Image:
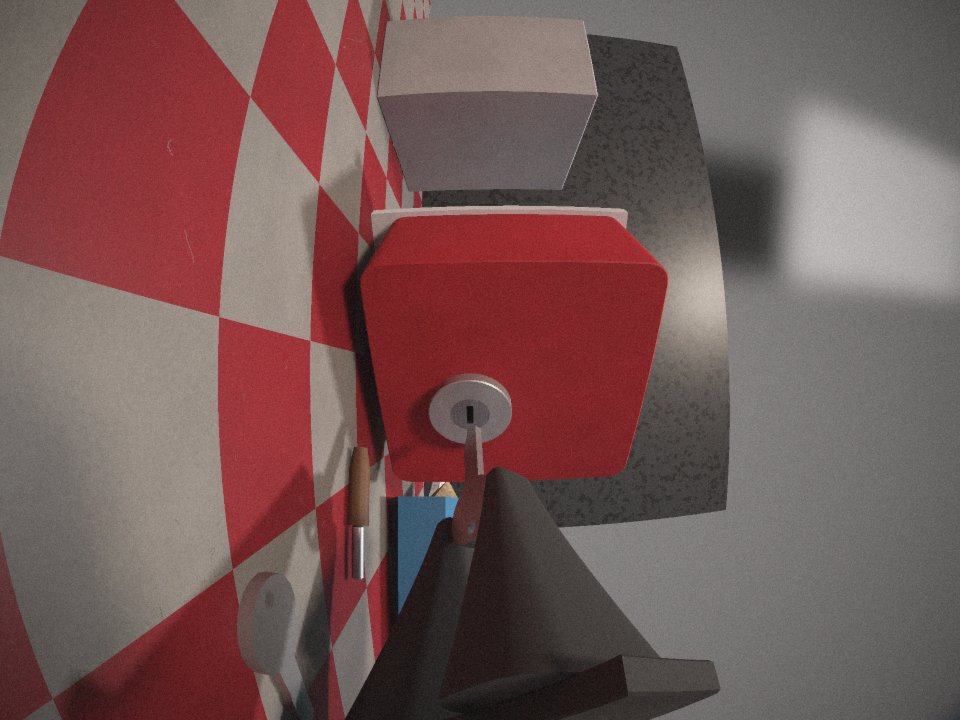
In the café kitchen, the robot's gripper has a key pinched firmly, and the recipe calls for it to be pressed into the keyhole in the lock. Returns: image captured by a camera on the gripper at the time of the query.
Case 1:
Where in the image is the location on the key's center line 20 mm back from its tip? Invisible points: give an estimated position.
[473, 471]

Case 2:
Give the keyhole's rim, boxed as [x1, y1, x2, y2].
[466, 405, 473, 423]

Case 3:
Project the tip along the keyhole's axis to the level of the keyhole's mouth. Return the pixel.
[471, 416]

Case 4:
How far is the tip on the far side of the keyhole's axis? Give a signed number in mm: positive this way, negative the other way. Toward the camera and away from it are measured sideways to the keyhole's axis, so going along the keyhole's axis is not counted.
0.7

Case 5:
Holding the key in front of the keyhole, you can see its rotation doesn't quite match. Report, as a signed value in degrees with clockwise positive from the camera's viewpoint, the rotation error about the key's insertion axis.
+33 degrees

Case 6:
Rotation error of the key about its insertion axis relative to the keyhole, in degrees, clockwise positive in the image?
+33

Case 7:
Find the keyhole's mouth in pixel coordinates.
[470, 414]

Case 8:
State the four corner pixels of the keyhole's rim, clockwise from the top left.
[466, 405], [473, 405], [473, 423], [467, 423]

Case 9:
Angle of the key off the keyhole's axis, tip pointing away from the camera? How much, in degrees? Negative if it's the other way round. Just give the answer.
0

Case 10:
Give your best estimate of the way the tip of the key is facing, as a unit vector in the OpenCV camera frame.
[-0.05, -0.55, 0.84]

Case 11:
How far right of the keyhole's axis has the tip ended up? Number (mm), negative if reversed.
0.6

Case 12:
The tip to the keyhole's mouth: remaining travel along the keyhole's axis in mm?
6.6 mm
